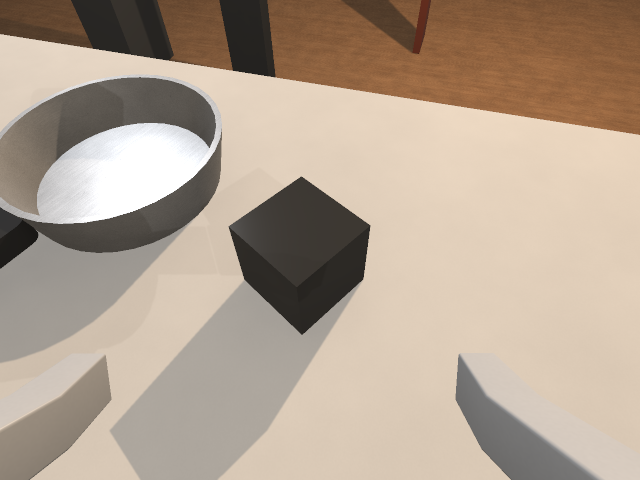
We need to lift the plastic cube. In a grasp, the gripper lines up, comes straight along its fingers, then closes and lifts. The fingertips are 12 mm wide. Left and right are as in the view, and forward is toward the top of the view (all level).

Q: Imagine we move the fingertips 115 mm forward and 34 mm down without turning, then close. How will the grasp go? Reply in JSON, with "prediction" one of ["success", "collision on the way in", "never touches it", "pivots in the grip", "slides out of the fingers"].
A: {"prediction": "never touches it"}

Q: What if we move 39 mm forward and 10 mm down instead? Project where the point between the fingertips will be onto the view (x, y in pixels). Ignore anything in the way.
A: (292, 259)

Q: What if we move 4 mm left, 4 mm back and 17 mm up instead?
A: (249, 365)

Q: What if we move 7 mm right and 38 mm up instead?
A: (303, 291)

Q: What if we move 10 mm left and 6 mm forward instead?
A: (239, 351)

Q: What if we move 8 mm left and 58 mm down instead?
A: (273, 437)

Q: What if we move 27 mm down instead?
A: (290, 410)
